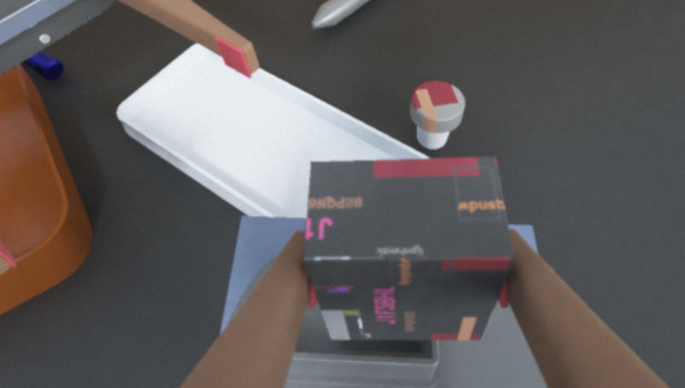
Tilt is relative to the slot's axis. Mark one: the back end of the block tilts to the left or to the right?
left
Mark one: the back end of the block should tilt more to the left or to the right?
right
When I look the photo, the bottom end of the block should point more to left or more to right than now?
left
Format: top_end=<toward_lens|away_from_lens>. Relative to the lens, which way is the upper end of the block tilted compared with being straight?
top_end=toward_lens
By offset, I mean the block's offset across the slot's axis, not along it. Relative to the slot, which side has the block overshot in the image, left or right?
Right
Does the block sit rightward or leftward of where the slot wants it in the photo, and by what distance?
Rightward, 15.5 mm
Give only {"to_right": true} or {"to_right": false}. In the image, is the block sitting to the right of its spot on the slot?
{"to_right": true}
